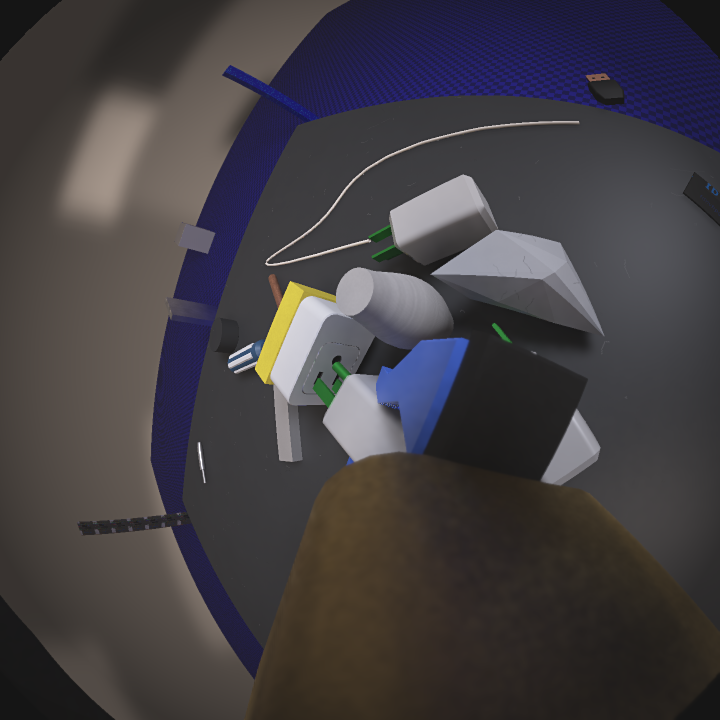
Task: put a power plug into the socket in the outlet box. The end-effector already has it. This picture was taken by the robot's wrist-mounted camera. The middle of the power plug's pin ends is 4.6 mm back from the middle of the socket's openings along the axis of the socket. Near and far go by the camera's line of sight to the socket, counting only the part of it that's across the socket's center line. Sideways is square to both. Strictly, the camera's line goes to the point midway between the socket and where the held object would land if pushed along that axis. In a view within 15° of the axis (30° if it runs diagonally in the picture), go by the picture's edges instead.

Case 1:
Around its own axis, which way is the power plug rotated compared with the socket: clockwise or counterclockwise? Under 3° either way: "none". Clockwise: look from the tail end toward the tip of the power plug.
none
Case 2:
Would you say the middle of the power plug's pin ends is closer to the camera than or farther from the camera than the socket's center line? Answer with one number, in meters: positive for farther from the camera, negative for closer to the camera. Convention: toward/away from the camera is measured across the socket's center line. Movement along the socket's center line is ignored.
-0.0040
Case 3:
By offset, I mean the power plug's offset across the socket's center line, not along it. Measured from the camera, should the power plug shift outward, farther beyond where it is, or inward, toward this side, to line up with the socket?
Outward
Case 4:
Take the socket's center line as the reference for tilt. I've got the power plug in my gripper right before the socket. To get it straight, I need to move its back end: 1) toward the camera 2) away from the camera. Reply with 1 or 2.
1
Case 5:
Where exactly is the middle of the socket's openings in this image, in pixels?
(331, 370)
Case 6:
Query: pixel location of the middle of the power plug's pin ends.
(330, 375)
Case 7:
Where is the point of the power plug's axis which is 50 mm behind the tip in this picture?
(398, 448)
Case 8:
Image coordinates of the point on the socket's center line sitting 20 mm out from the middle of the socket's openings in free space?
(355, 393)
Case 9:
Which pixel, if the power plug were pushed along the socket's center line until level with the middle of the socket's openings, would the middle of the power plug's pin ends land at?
(325, 369)
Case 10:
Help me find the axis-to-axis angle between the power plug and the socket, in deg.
3°
